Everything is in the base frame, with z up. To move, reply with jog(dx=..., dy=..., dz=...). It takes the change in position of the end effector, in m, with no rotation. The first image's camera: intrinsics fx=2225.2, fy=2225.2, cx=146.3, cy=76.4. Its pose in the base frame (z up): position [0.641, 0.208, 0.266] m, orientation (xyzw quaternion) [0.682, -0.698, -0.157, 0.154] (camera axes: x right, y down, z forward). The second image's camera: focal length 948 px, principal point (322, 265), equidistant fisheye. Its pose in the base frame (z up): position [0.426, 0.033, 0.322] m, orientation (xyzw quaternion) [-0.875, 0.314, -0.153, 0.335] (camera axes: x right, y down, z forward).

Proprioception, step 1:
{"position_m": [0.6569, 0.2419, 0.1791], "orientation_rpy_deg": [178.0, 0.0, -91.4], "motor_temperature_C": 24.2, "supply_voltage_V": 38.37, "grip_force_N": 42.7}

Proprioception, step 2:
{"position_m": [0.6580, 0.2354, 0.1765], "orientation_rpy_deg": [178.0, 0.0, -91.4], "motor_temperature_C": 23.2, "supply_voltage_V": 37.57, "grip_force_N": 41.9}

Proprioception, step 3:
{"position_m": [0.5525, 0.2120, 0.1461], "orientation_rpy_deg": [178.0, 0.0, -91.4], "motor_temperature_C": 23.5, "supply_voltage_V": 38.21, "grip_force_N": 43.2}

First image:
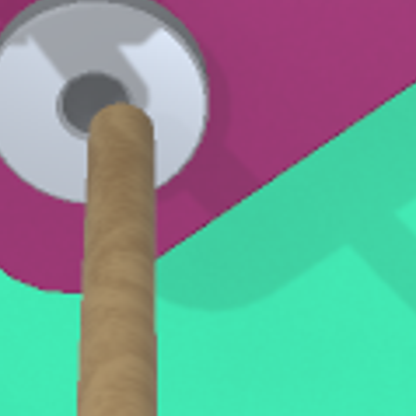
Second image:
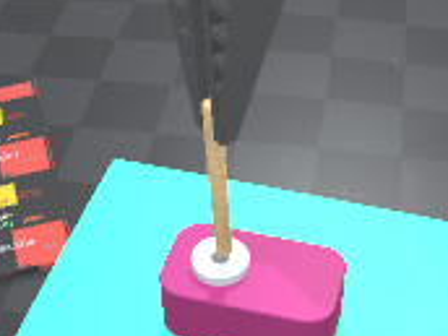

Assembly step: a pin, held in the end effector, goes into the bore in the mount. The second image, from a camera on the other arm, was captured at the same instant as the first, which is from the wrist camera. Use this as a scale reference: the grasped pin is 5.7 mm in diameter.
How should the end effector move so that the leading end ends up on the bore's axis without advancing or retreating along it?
jog(dx=0.0000, dy=0.0023, dz=0.0000)

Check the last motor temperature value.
23.5 C
